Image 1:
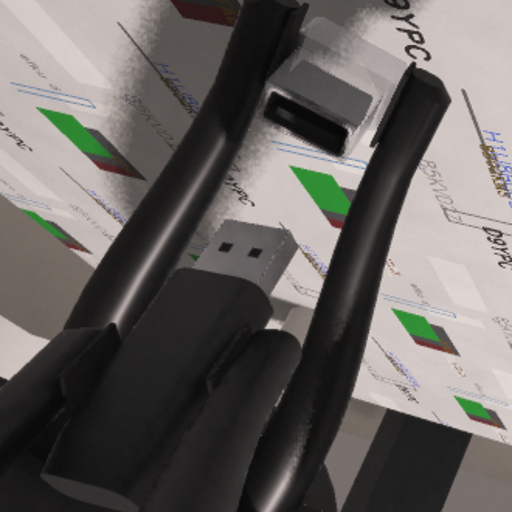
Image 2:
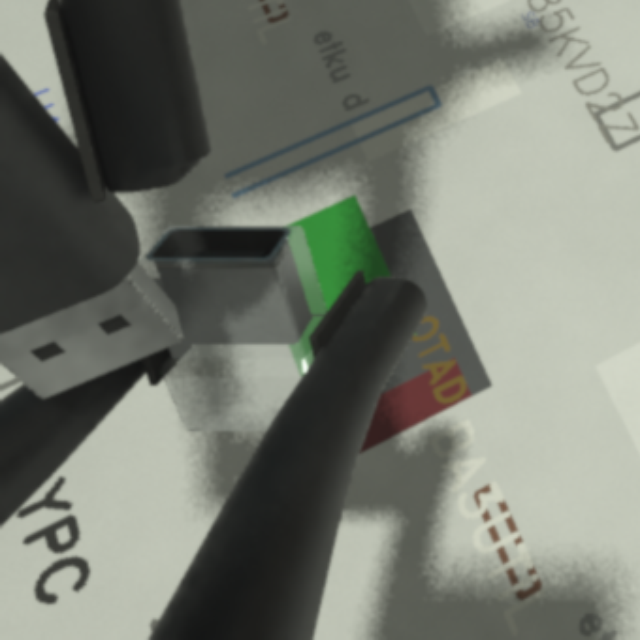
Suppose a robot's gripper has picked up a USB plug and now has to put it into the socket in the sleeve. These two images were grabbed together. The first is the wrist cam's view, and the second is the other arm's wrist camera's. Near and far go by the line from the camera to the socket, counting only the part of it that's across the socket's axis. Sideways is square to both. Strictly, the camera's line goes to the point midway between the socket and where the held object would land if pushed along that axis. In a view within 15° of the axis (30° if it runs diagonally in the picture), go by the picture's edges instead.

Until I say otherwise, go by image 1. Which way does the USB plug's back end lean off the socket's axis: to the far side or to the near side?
Far side

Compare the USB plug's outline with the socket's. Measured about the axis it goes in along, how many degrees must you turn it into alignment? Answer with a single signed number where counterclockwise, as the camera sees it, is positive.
-29.8 degrees

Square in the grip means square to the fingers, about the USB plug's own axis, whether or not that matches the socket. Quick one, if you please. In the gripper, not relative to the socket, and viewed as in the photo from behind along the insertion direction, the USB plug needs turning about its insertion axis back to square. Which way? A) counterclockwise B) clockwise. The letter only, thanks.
B

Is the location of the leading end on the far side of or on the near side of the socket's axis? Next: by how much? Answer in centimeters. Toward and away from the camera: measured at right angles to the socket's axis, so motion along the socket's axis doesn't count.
2.1 cm to the far side
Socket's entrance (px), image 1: [306, 123]
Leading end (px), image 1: [262, 232]
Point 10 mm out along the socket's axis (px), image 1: [280, 154]
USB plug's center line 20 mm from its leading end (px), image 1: [198, 331]
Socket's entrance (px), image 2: [219, 244]
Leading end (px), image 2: [111, 351]
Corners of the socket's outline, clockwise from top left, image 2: [172, 230], [287, 230], [268, 258], [149, 258]
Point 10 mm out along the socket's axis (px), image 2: [192, 164]
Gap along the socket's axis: 0.3 cm
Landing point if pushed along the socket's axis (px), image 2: [122, 377]
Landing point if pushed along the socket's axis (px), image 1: [270, 222]

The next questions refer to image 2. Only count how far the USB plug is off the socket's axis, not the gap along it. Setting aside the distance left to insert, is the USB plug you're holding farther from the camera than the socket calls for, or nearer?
Nearer
